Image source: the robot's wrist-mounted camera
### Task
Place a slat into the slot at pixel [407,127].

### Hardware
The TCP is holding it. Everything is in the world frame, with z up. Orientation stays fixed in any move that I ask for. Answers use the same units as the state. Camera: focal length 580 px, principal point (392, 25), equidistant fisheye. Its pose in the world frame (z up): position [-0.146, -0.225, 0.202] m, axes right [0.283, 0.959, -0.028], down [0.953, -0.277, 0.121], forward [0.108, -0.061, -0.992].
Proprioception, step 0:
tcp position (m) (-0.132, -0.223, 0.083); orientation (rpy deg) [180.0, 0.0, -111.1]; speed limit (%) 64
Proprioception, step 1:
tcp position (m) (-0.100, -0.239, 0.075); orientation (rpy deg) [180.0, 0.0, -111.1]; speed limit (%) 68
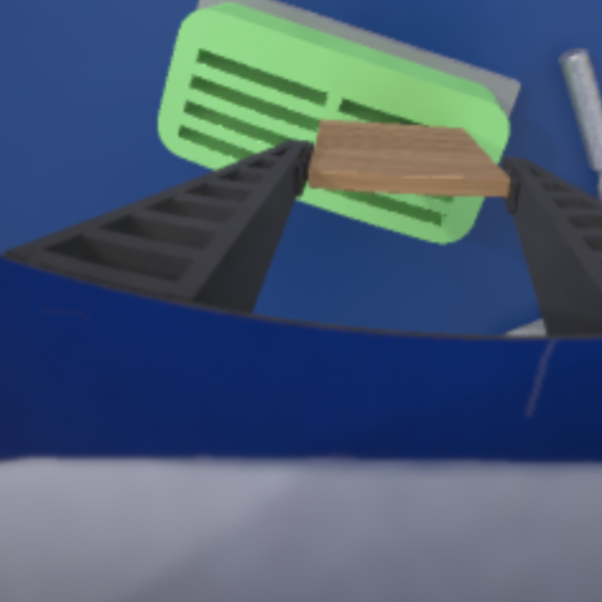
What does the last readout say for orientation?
[180.0, 0.0, -111.1]

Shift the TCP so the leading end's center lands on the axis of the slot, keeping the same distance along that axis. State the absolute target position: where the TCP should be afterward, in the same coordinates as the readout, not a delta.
(-0.099, -0.235, 0.075)
